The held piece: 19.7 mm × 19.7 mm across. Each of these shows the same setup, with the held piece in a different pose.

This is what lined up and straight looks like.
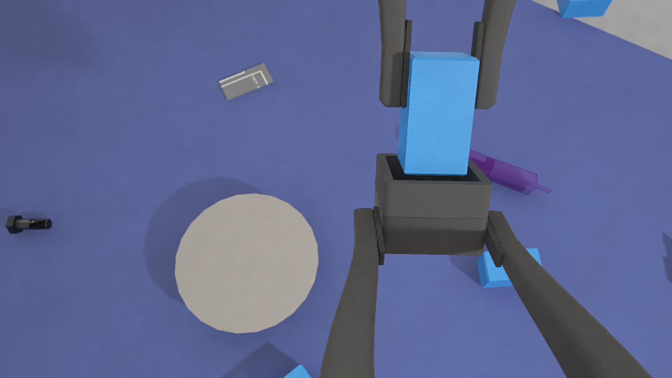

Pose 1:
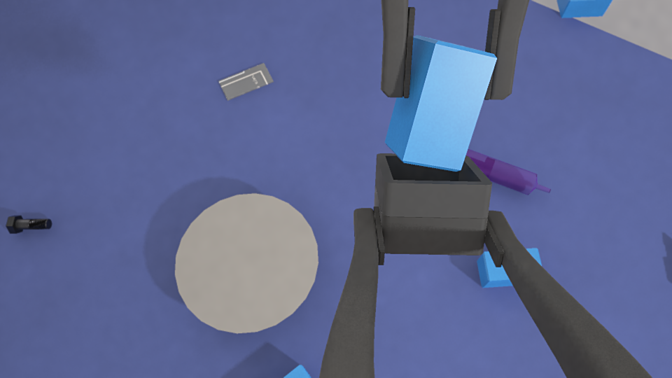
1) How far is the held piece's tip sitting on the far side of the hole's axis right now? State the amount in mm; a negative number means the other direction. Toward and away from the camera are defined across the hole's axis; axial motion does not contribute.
-4
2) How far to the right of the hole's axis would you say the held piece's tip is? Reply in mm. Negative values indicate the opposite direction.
-3
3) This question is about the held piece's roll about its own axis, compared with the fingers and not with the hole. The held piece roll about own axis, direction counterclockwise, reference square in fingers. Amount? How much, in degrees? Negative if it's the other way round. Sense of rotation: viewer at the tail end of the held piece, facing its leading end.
11.1
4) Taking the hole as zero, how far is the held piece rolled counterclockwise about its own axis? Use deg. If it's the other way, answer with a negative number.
11.0
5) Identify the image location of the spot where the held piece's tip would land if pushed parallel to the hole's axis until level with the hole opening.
(419, 170)

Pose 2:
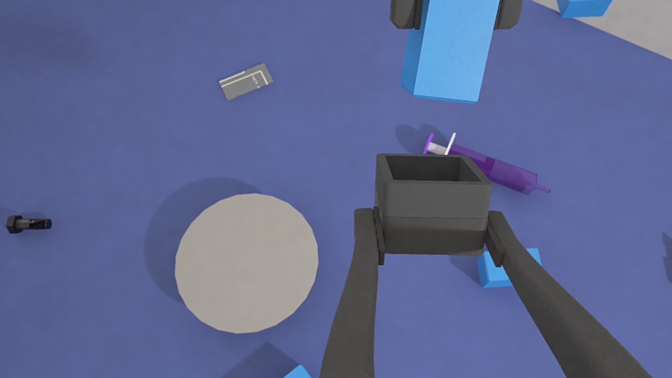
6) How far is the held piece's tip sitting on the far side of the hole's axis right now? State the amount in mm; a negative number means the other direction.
-2
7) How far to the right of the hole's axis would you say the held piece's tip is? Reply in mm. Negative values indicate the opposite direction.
0
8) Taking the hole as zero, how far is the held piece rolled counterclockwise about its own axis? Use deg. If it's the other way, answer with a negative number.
4.7
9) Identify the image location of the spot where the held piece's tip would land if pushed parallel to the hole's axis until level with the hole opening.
(429, 169)

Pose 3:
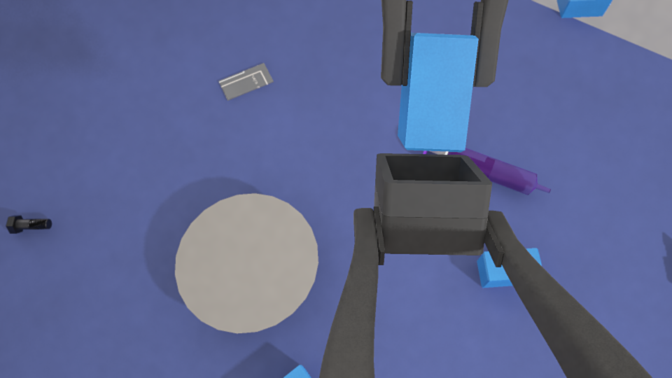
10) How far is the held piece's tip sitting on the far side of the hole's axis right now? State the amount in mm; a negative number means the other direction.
7
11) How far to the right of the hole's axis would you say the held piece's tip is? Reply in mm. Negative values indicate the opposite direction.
-1
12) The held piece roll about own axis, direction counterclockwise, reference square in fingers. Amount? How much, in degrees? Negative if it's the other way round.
0.0
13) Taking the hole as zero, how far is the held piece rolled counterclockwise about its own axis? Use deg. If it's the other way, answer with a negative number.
0.0
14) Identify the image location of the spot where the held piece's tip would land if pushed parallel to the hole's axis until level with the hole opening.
(427, 161)

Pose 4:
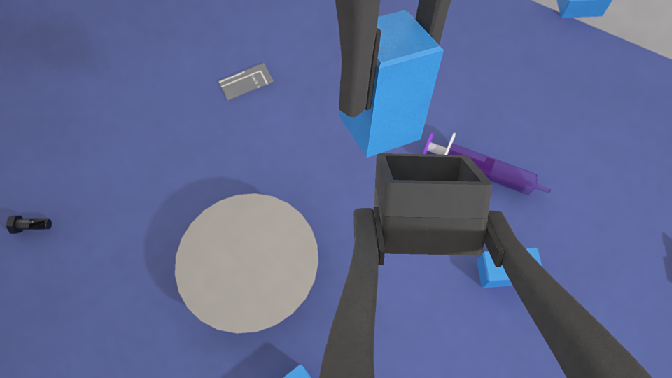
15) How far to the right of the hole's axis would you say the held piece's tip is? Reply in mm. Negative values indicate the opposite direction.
-18
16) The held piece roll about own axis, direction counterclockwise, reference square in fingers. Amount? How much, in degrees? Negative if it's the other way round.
-21.1
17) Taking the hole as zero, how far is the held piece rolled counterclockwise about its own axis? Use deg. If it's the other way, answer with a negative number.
26.3
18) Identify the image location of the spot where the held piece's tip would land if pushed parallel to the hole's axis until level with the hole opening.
(377, 165)

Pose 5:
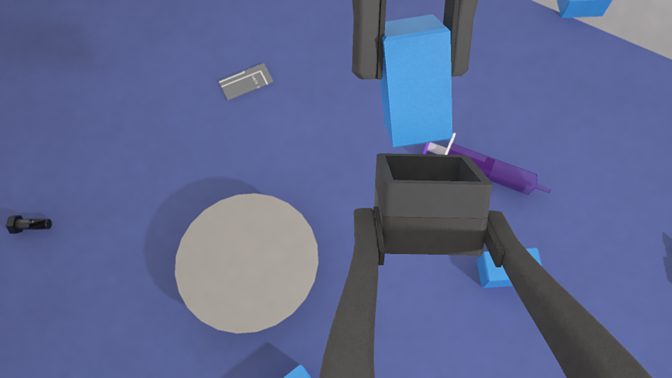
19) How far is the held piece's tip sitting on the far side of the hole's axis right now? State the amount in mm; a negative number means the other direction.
9
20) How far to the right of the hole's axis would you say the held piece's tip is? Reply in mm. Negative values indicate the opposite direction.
-5
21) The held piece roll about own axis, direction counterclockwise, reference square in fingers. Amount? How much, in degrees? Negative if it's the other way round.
-18.2
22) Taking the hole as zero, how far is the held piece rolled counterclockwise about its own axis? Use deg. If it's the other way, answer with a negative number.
3.1
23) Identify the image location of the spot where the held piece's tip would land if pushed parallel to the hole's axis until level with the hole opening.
(414, 159)

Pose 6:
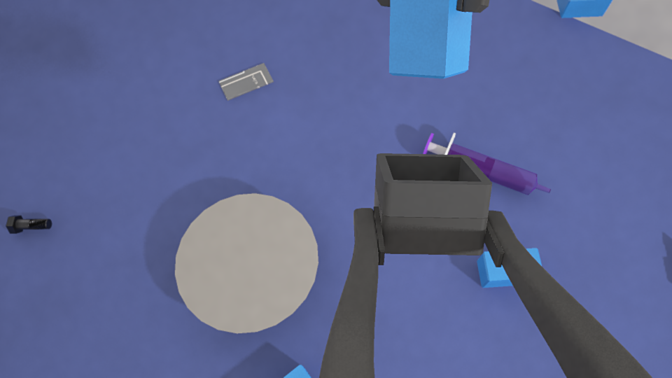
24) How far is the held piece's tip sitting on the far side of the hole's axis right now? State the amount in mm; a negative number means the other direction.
11
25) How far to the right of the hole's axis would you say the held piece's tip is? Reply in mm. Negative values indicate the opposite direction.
-3
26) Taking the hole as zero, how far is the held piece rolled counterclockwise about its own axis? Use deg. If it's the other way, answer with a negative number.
-34.6
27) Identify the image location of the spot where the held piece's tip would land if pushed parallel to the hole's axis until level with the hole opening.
(422, 158)

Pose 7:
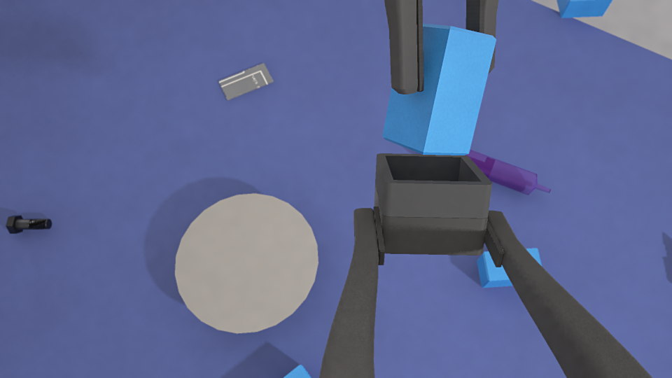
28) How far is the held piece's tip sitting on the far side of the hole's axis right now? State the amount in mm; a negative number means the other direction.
-6
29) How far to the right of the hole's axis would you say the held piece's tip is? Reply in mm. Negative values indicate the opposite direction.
-2
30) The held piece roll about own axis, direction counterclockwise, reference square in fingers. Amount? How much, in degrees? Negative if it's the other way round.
-2.2
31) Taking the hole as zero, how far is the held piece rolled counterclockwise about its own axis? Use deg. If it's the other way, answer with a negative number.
32.8
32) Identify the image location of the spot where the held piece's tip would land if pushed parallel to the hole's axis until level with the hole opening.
(422, 172)
